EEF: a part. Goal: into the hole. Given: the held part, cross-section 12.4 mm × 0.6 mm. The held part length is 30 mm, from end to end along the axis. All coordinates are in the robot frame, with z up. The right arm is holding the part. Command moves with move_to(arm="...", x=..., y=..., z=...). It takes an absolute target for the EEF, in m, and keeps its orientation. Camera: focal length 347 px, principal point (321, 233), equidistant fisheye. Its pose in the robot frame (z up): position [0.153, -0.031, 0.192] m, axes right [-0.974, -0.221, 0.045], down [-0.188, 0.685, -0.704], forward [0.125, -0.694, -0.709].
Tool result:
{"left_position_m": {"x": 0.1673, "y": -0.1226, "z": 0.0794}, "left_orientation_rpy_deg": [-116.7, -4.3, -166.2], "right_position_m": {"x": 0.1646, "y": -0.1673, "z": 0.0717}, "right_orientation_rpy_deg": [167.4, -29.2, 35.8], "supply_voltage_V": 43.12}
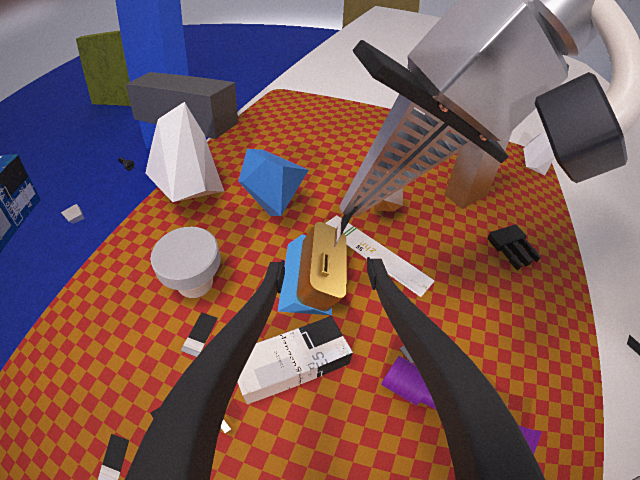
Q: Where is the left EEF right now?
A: {"x": 0.1673, "y": -0.1226, "z": 0.0794}
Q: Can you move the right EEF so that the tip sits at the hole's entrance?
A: move_to(arm="right", x=0.1685, y=-0.1676, z=0.0489)
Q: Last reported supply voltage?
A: 43.12 V
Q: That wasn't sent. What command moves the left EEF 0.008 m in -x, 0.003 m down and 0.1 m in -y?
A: move_to(arm="left", x=0.1593, y=-0.2226, z=0.0764)
